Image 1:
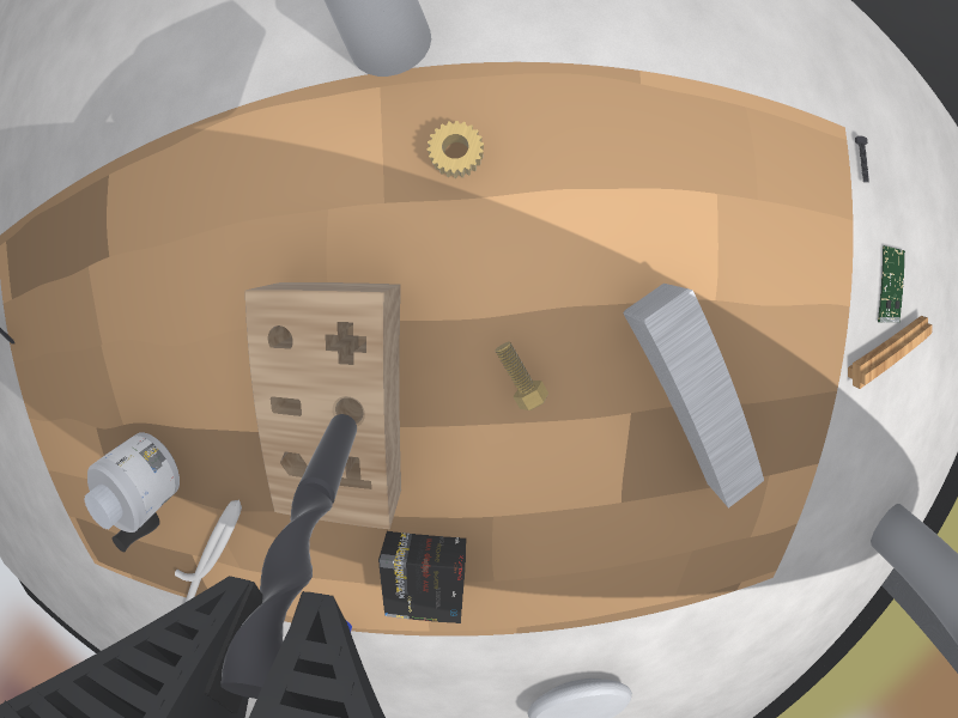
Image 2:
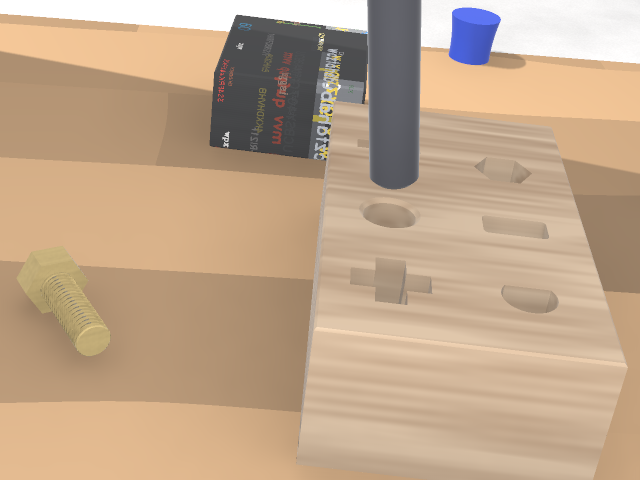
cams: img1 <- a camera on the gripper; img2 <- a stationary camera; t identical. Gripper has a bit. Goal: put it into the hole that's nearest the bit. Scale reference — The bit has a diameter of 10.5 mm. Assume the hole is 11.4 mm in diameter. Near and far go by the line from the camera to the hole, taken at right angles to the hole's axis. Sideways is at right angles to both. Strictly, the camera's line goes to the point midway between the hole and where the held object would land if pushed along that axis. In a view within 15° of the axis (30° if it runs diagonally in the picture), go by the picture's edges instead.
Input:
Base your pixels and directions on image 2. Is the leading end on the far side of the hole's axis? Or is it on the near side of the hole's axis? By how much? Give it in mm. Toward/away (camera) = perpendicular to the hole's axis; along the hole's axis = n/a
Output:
3 mm to the far side
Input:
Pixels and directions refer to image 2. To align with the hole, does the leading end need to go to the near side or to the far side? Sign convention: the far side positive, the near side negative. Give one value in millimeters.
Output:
-3
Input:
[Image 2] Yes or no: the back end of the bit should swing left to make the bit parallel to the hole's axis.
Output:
No
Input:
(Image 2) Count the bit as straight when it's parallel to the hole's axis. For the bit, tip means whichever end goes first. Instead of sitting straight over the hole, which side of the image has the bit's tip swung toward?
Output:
Right
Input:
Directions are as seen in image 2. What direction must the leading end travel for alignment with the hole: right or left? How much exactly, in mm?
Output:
0 mm
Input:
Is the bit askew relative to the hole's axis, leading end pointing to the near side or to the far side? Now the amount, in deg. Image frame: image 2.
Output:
3° to the far side
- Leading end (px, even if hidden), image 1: (343, 426)
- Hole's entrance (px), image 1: (348, 412)
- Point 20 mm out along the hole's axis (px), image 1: (331, 435)
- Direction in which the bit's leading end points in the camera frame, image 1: [-0.15, -0.23, 0.96]
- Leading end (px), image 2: (394, 179)
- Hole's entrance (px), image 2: (389, 212)
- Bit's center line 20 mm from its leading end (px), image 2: (394, 94)
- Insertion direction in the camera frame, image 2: [-0.11, 0.86, 0.51]
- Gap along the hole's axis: 7 mm
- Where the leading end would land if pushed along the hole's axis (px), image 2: (389, 206)
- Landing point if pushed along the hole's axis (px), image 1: (348, 419)
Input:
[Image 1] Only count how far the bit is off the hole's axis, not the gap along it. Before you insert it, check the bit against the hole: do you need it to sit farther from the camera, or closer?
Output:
Closer
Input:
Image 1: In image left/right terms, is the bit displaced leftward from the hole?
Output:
No
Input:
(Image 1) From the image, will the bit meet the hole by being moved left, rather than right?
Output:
Yes
